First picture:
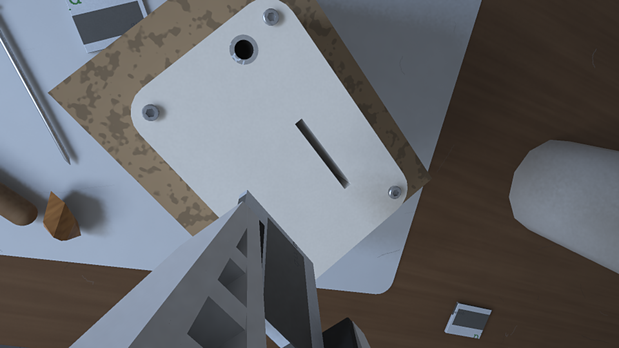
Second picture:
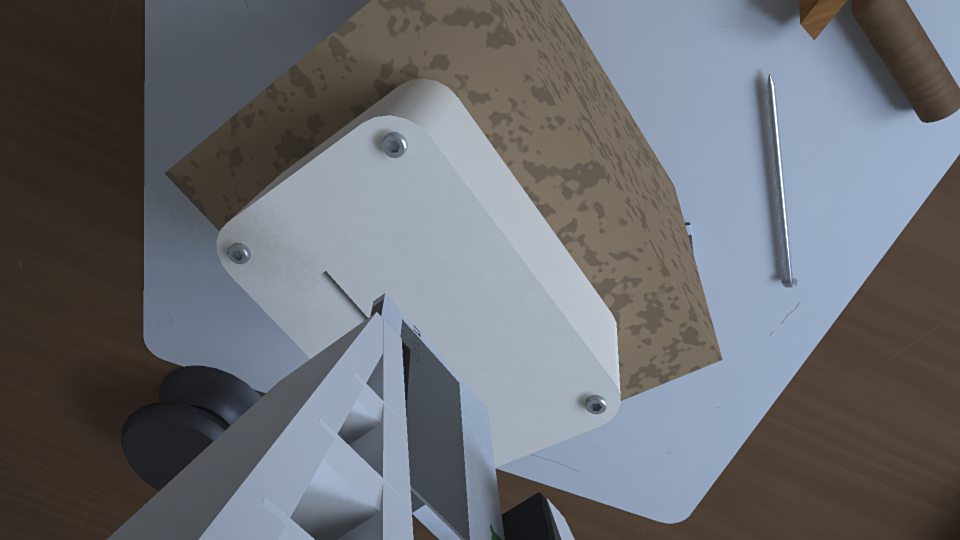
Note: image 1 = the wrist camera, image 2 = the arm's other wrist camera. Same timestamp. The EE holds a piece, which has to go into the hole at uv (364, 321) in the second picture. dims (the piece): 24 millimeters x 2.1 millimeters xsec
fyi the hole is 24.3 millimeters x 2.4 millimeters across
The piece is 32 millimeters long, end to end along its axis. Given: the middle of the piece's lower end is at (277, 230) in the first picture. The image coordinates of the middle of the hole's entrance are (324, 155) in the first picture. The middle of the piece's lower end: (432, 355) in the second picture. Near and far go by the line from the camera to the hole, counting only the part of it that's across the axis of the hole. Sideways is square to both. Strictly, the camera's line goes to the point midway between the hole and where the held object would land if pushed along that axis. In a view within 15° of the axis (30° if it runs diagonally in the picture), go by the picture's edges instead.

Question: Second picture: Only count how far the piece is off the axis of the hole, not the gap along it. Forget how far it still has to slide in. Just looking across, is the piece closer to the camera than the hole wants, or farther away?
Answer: closer
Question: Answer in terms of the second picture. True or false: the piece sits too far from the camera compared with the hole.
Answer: False
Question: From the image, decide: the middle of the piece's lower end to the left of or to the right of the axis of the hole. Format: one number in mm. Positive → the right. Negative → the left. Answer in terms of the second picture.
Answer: 12.3
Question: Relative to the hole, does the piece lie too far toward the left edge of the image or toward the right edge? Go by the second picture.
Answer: It lies too far toward the right edge.
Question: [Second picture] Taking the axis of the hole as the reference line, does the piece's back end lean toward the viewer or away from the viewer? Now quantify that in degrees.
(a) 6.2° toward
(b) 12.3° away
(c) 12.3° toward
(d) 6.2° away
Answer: c
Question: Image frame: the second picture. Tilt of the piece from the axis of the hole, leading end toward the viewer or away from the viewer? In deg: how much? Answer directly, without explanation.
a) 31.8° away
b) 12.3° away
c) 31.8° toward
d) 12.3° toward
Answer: b
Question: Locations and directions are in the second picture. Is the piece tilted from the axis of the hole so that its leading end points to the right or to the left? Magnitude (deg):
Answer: Left, 8.3°
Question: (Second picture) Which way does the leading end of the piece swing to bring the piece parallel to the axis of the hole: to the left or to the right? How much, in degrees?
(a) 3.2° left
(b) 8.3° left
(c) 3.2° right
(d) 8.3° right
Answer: d
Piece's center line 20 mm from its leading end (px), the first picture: (277, 287)
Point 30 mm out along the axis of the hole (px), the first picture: (368, 183)
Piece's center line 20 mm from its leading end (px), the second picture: (432, 444)
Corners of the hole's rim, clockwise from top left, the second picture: (316, 276), (325, 270), (409, 364), (400, 369)
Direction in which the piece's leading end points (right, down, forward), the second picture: [-0.07, -0.38, 0.92]
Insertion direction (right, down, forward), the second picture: [0.15, -0.50, 0.85]
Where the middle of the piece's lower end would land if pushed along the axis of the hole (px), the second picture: (459, 277)
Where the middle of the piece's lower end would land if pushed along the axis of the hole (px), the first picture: (261, 200)
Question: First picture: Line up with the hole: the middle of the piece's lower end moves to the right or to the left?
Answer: Right
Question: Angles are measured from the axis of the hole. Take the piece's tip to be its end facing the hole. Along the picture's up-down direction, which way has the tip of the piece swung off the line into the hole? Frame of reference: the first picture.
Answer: Upward
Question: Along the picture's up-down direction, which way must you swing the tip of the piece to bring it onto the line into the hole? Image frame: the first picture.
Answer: Downward
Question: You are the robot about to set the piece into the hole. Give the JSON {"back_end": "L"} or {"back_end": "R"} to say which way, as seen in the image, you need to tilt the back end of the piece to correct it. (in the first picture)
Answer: {"back_end": "R"}
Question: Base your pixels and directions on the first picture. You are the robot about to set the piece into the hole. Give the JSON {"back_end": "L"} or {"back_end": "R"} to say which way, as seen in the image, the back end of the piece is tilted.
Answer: {"back_end": "L"}
